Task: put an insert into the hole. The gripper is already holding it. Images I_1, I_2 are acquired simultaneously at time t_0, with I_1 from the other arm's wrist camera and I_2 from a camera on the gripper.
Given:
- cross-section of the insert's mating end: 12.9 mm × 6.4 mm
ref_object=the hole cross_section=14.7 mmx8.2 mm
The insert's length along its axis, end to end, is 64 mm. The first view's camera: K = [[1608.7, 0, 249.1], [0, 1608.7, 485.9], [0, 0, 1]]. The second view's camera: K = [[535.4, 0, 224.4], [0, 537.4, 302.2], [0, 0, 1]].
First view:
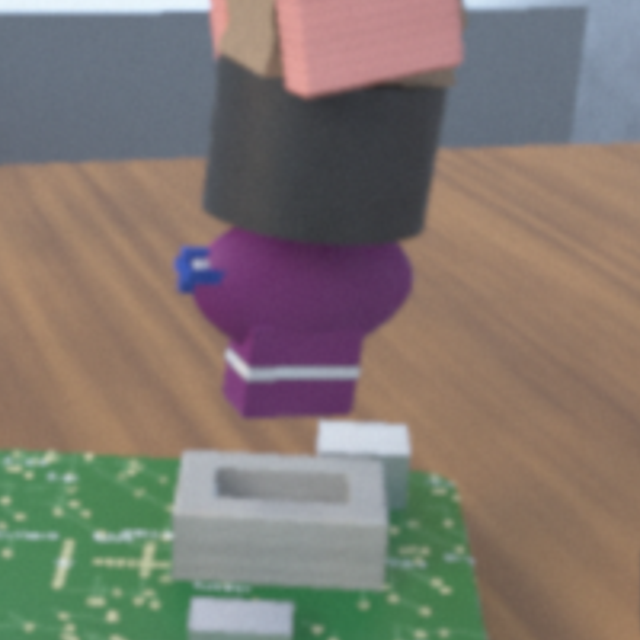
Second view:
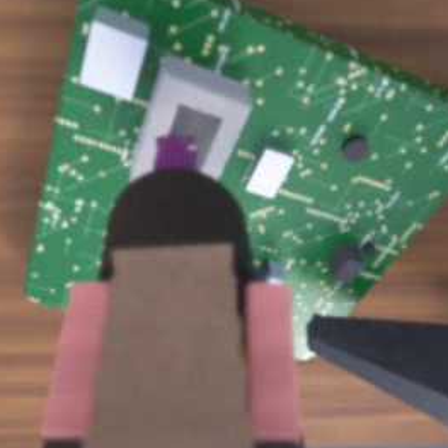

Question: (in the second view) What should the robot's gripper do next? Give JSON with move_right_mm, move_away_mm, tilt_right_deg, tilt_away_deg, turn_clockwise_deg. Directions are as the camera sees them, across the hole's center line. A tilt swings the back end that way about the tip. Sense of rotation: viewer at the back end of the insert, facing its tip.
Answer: {"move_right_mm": 1.6, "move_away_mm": 0.6, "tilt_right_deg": 0, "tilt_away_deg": 5, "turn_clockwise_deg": 23}
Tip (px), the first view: (286, 407)
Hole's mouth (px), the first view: (282, 484)
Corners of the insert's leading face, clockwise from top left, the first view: (224, 397), (326, 395), (348, 416), (244, 419)
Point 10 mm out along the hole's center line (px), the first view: (286, 400)
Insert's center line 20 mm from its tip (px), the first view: (311, 229)
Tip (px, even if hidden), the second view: (178, 169)
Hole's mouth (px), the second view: (187, 146)
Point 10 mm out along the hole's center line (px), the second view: (187, 177)
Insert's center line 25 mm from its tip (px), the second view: (178, 256)
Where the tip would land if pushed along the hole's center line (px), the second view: (178, 143)
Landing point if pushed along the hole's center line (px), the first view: (282, 477)
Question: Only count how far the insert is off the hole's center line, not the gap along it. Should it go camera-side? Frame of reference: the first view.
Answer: Yes.
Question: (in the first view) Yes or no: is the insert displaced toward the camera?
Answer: No
